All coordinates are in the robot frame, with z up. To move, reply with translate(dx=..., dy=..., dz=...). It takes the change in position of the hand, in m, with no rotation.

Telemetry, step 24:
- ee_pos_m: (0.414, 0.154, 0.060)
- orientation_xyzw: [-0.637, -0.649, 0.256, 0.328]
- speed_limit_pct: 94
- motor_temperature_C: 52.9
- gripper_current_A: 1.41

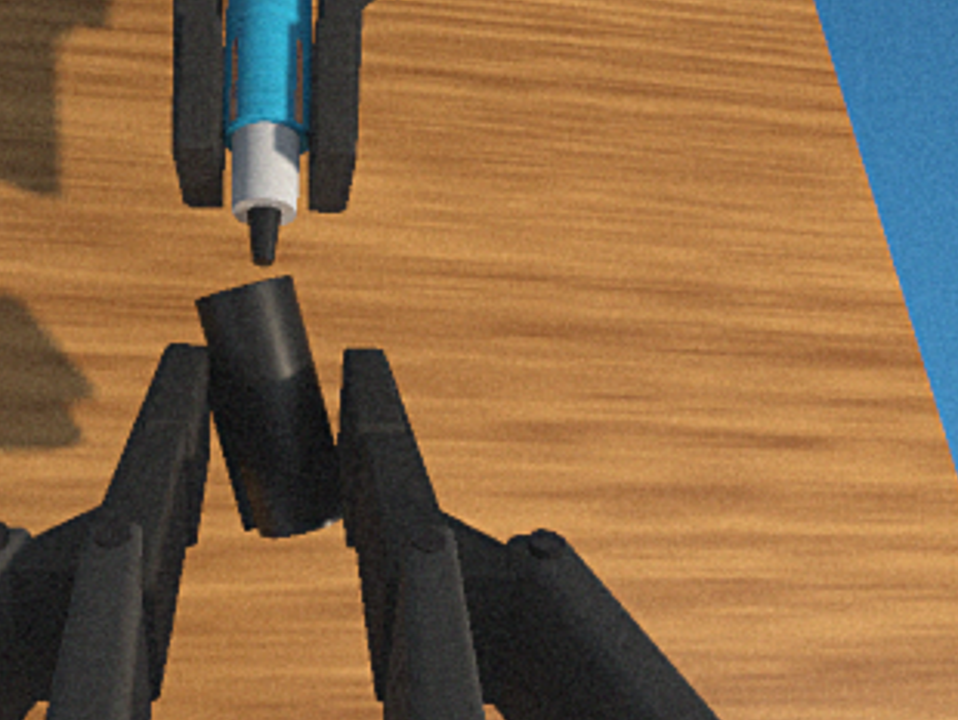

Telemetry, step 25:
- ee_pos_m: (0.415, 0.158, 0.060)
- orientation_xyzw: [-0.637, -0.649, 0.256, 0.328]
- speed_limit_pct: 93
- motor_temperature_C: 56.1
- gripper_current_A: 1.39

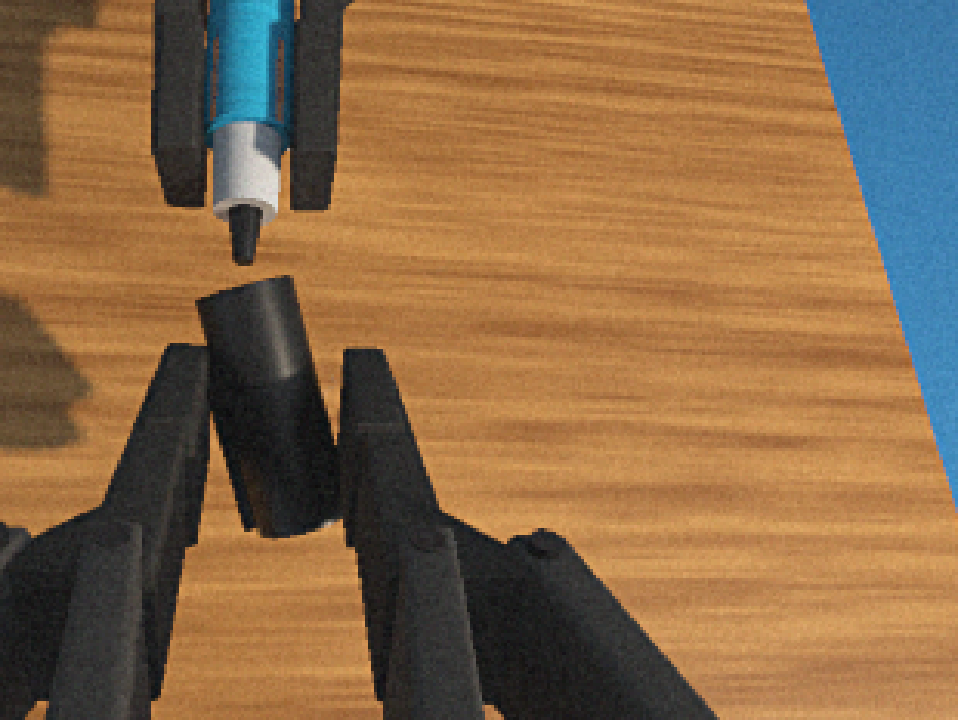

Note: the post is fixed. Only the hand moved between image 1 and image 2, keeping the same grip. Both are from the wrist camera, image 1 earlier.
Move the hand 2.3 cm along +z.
translate(dx=0.000, dy=0.000, dz=0.023)
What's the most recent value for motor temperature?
56.1 C
